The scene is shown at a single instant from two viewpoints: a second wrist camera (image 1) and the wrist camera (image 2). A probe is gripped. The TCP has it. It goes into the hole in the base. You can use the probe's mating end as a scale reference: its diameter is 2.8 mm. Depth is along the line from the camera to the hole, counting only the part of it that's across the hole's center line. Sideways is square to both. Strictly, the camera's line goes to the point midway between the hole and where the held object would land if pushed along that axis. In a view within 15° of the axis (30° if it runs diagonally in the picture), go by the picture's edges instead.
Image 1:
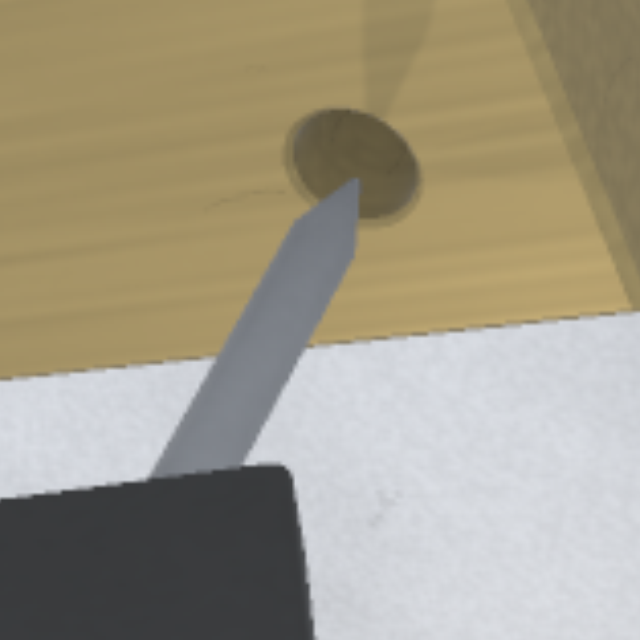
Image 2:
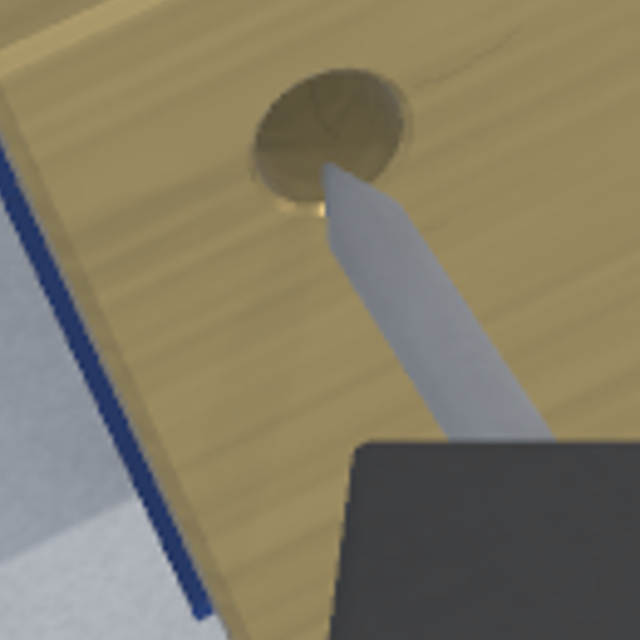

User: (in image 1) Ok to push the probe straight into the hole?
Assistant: Yes. It's lined up and straight, so push it straight in.
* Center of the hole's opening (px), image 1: (352, 168)
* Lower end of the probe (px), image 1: (355, 181)
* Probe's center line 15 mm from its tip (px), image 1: (228, 412)
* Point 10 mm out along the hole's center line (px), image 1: (271, 309)
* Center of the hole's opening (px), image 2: (332, 143)
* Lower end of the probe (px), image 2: (327, 167)
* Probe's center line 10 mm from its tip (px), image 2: (426, 322)
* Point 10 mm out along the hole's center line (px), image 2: (429, 301)
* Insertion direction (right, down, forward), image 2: [-0.40, -0.43, 0.81]
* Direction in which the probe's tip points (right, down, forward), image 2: [-0.41, -0.41, 0.82]
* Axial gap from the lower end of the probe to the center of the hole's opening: 1.1 mm
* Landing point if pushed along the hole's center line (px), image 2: (317, 150)
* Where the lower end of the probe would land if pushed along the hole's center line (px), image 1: (364, 166)
